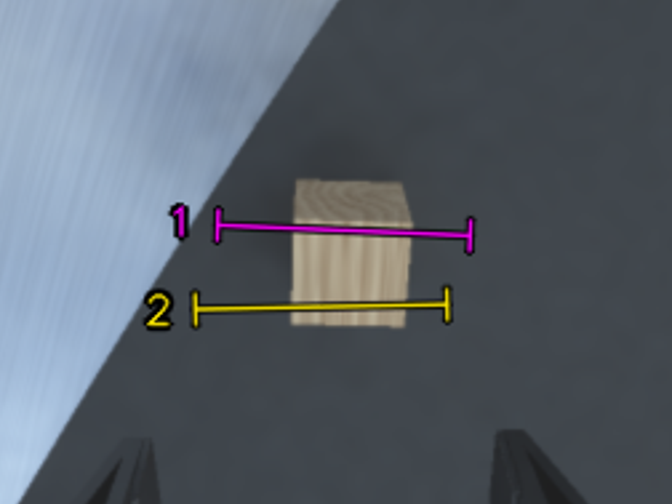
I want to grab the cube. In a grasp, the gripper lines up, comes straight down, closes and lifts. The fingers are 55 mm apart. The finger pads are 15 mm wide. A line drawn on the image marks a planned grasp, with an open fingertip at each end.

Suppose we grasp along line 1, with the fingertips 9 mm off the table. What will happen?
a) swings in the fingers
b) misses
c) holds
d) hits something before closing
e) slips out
c
